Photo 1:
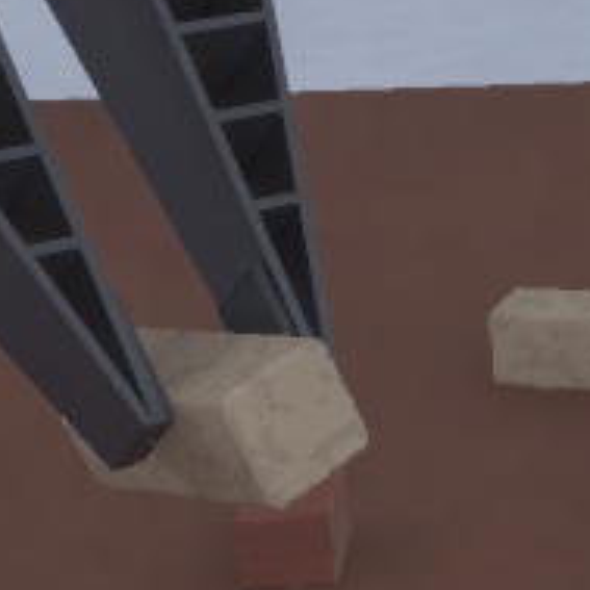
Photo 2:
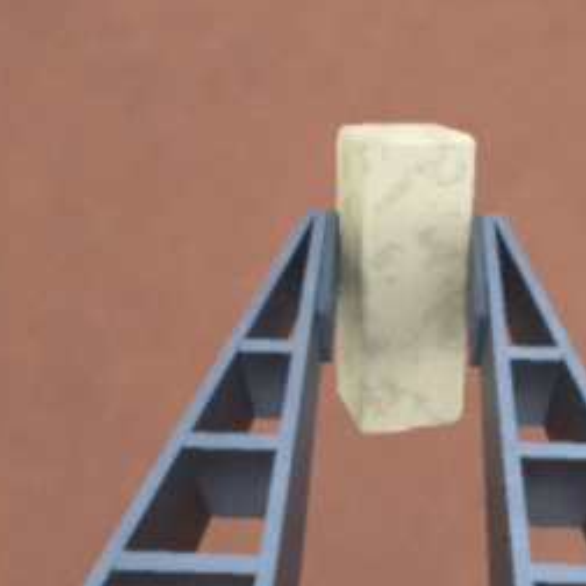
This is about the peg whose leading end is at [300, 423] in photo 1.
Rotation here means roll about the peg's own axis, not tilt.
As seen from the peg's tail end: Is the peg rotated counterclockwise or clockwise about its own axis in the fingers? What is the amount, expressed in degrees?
20° clockwise
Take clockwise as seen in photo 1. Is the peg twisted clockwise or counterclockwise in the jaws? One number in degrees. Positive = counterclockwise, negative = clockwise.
+20
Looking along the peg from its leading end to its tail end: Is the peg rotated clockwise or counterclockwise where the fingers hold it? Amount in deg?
20° counterclockwise
